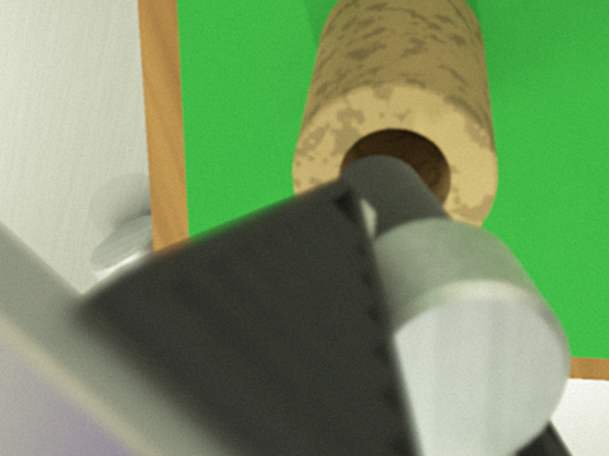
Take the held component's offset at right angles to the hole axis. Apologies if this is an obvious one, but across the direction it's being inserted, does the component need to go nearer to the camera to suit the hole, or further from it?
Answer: further
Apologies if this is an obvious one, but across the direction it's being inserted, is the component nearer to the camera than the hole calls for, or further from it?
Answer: nearer
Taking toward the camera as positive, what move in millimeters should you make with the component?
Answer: -2.1 mm
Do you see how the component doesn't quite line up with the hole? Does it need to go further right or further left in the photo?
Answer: It needs to go further right.
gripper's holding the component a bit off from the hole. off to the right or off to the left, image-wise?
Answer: to the left
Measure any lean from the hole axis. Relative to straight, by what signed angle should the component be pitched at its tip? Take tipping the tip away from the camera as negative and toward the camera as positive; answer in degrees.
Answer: +5°
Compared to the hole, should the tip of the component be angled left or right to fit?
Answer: Right.
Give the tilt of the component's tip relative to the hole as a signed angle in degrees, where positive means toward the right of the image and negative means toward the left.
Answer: -13°
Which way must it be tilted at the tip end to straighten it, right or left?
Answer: right
